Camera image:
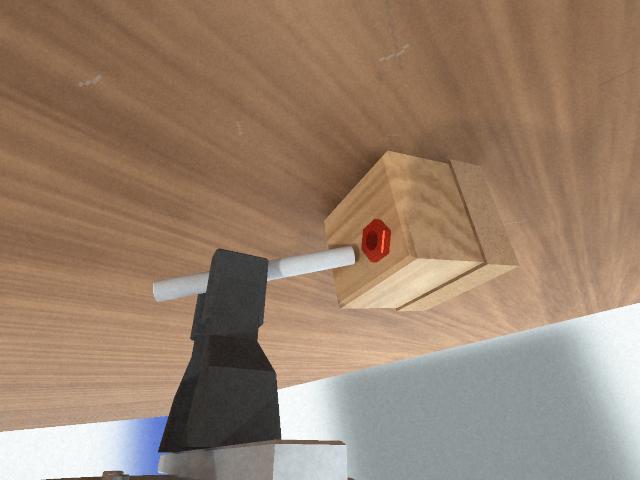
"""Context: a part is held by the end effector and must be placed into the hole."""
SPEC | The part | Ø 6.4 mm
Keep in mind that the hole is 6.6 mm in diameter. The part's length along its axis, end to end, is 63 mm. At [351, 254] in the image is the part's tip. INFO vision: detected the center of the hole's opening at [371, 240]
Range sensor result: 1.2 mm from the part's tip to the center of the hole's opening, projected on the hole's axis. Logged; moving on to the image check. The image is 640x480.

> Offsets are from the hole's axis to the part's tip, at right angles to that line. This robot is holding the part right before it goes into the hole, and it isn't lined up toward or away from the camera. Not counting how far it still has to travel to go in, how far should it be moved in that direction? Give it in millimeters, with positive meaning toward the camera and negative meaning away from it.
+9.5 mm

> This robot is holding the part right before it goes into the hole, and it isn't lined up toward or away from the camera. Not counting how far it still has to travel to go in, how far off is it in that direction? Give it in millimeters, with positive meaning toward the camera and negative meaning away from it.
-9.5 mm

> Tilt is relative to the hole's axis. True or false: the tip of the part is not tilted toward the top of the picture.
False

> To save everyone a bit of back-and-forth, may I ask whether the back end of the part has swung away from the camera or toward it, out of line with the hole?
Away

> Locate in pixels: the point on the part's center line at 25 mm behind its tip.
[278, 268]

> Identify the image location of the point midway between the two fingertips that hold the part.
[233, 269]

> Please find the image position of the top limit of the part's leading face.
[350, 245]

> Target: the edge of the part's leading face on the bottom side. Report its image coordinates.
[353, 264]

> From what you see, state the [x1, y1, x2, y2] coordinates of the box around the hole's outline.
[365, 230, 377, 250]

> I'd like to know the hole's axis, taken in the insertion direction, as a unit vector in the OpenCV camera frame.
[0.88, 0.07, 0.47]

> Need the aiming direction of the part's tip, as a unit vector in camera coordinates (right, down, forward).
[0.96, -0.17, 0.23]

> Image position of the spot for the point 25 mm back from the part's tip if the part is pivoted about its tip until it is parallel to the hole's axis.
[282, 250]

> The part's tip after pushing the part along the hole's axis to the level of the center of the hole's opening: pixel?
[354, 255]
